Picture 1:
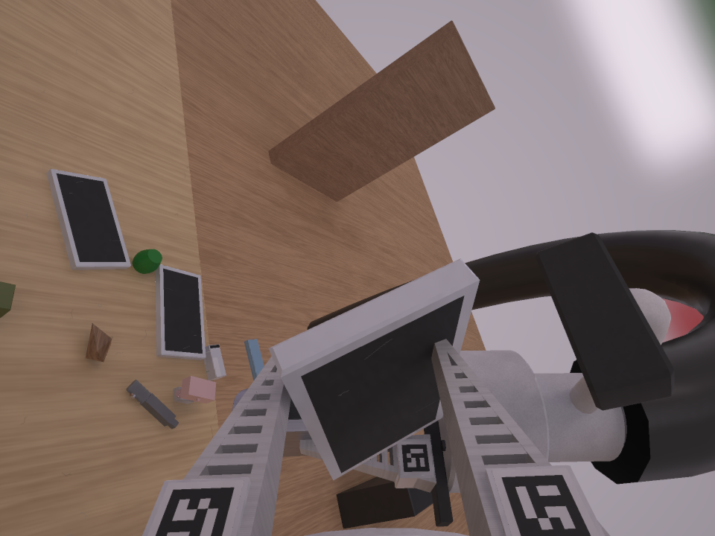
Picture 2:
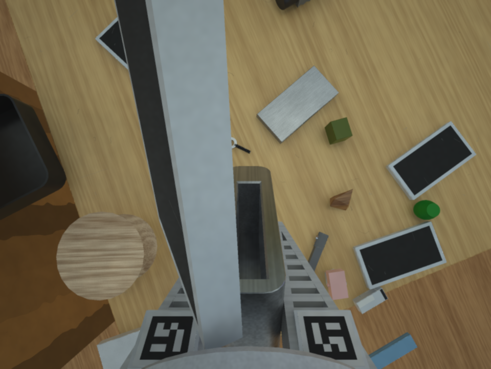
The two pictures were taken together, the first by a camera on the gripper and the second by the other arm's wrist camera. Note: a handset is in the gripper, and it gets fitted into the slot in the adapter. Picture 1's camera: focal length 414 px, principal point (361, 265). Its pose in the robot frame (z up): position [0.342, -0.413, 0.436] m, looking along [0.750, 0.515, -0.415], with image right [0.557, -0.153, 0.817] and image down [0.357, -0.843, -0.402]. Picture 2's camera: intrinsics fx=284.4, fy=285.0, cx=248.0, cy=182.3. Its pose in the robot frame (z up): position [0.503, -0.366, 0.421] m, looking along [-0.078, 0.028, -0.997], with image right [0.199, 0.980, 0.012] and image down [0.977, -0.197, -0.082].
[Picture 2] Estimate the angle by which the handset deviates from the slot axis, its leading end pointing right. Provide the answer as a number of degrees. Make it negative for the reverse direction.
1.3

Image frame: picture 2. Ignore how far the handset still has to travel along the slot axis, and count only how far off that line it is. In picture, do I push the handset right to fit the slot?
Yes

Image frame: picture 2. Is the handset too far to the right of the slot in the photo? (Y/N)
N

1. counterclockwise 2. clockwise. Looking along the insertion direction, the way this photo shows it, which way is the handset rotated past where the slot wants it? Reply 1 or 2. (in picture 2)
1

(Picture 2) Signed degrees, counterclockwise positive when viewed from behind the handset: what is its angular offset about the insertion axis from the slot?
+25.6

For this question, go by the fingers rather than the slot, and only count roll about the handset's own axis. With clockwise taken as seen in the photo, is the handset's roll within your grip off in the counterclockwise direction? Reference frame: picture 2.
Yes

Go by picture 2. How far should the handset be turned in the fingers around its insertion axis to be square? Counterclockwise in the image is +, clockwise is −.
-25.7°

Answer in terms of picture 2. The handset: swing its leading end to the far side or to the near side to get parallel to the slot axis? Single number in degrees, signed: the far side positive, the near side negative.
2.4

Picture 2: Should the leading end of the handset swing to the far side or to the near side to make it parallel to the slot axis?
far side

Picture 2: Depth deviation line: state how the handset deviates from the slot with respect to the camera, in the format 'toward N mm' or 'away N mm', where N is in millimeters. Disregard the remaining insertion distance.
toward 24.9 mm

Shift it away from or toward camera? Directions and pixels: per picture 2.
Away
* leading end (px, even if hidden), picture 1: (385, 439)
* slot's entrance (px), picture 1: (327, 406)
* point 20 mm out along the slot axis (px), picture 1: (323, 389)
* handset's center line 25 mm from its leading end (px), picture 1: (384, 421)
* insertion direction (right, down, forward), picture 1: [0.02, 0.65, 0.76]
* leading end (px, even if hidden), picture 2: (190, 266)
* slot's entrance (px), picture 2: (249, 218)
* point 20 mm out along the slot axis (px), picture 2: (249, 172)
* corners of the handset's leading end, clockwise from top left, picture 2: (162, 223), (180, 218), (237, 338), (209, 351)
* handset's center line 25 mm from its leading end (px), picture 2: (179, 193)
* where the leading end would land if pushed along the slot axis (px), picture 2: (191, 272)
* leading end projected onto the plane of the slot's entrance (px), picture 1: (385, 441)
